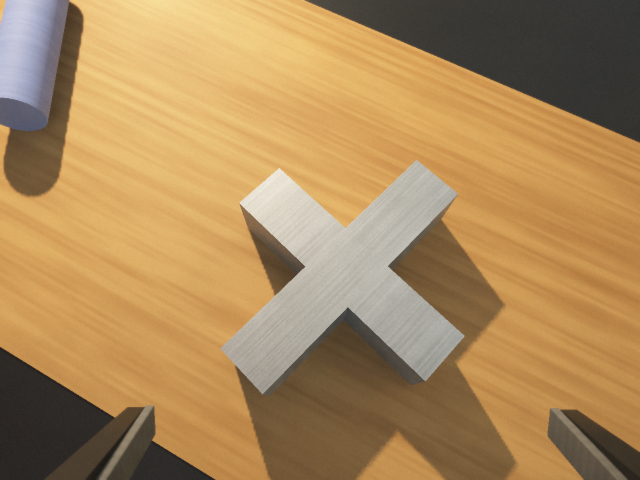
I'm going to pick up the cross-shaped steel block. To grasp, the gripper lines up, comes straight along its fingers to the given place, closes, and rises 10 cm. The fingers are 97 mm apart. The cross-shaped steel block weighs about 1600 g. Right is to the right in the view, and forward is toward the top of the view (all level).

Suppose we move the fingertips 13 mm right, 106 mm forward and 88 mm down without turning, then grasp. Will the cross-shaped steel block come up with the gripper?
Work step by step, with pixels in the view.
Open fingertips: (261, 189) and (455, 191)
Their height above the table: 33 mm
Way in: a finger hits the cross-shaped steel block at (260, 196).
Answer: No

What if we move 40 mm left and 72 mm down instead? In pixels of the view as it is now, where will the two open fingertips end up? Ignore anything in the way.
(109, 416) and (359, 417)

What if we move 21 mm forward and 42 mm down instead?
(200, 353) and (481, 355)

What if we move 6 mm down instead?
(162, 418) and (536, 420)

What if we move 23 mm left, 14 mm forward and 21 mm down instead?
(107, 368) and (432, 370)
